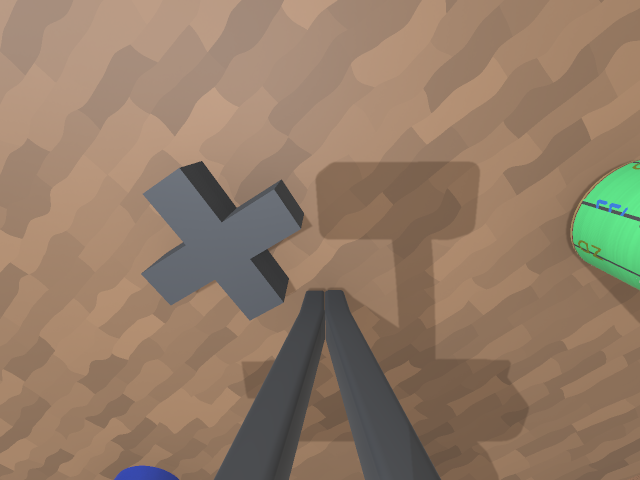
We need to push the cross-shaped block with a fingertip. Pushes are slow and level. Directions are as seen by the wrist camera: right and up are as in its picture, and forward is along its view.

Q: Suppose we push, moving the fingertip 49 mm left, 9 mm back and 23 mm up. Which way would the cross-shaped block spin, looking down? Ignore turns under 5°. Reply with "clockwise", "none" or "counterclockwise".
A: clockwise
